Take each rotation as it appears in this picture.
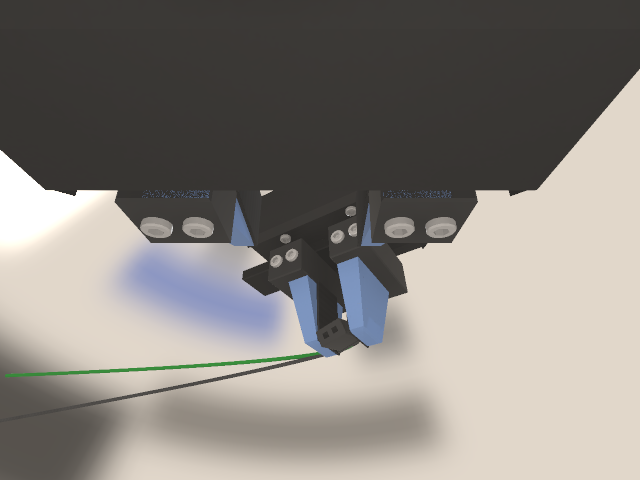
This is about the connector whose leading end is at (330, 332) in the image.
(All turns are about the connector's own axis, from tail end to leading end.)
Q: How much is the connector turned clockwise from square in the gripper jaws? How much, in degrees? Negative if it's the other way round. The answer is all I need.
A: -14

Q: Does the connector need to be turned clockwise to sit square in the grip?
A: yes

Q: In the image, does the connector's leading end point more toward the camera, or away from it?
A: toward
